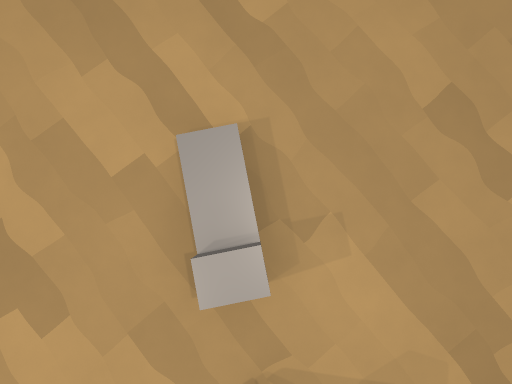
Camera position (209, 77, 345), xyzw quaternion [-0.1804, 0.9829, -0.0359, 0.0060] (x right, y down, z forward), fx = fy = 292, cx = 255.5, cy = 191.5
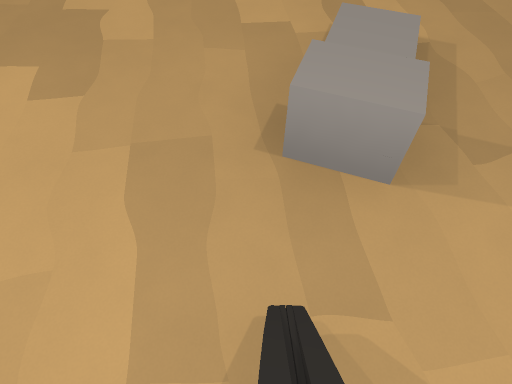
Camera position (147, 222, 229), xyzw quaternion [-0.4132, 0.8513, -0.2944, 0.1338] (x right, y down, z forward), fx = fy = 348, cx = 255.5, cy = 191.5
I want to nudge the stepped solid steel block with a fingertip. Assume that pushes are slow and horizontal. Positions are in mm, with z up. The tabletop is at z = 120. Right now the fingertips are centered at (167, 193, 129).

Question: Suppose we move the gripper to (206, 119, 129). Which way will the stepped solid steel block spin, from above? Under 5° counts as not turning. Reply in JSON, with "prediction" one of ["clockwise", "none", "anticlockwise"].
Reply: {"prediction": "none"}

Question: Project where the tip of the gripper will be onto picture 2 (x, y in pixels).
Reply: (354, 130)
